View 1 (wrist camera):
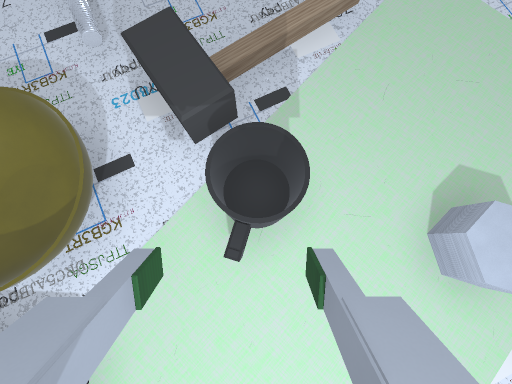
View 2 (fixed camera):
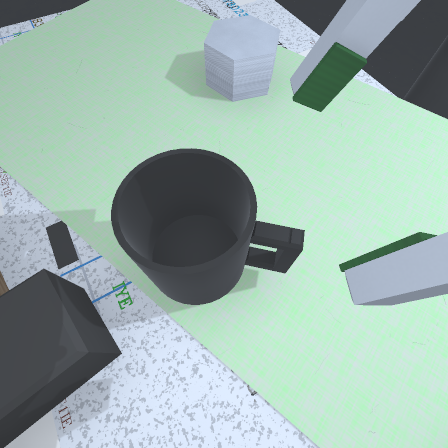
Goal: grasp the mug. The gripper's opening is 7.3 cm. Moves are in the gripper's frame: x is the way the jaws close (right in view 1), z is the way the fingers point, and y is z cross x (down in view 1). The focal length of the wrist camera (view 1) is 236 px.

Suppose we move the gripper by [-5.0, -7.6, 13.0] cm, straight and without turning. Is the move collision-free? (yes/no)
no

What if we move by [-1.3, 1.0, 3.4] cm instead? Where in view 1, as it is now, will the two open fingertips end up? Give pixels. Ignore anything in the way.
[163, 248] and [274, 248]

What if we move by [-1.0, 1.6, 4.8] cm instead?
[176, 245] and [277, 245]

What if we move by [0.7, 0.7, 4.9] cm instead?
[199, 234] and [300, 234]

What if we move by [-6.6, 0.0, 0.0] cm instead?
[30, 261] and [175, 261]
